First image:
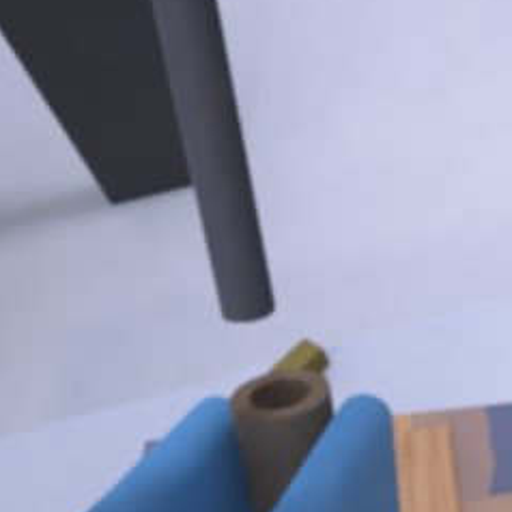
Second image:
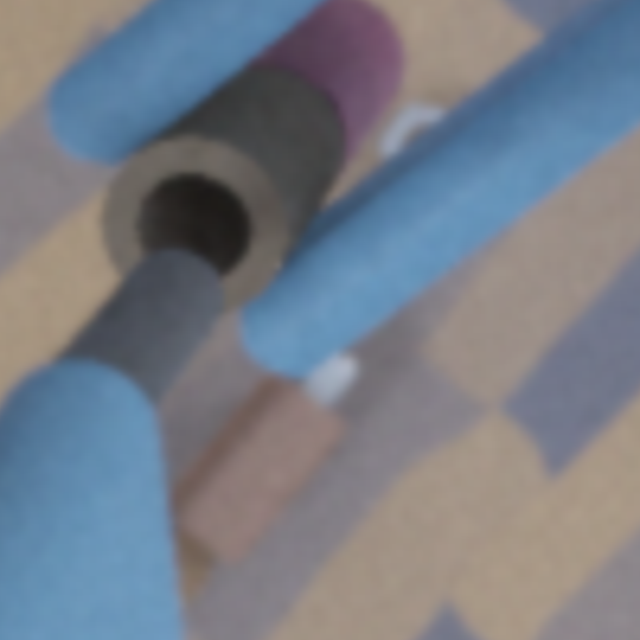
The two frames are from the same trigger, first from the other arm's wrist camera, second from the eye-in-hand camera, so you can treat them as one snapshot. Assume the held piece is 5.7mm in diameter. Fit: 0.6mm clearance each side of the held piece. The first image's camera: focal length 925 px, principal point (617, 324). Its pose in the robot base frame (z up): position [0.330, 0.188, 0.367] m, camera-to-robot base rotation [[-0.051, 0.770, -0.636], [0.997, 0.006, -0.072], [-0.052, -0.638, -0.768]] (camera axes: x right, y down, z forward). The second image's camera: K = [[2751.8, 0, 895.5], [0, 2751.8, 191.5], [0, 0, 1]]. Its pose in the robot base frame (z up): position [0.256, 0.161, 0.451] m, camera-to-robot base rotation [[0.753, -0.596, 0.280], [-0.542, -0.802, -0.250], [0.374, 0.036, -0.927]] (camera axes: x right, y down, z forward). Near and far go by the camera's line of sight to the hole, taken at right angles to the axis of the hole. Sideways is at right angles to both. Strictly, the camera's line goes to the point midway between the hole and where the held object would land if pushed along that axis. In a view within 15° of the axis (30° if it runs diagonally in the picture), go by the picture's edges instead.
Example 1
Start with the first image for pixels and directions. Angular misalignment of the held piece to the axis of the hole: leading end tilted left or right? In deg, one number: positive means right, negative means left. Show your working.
Leading end at (249, 311)
30 mm back along its center line: (192, 35)
If it were straight, that would be at (192, 35)
The difference has a component of 0.0 px left
At about 11.15 px/mm, that's 0.0 / 11.15 = 0.0 mm
Its back end leans asin(0.0 / 30) = 0° that way
Answer: 0
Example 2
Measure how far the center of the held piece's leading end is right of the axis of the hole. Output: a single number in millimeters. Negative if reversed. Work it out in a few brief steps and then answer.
Leading end at (249, 311), hole at (280, 393)
Gap along the axis ≈ 10.9 mm
Pushed straight in, it lands at (266, 394)
Its miss has a component of 14.0 px left
Scale that way ≈ 9.1 px/mm
Offset = 14.0 / 9.1 = 1.5 mm
Answer: -1.5
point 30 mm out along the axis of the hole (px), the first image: (231, 144)
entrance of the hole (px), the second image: (193, 228)
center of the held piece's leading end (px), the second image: (173, 298)
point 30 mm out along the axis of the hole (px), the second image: (67, 381)
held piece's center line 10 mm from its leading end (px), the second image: (132, 350)
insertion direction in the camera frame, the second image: [-0.04, -0.24, 0.97]
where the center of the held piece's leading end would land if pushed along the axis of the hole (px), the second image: (212, 248)
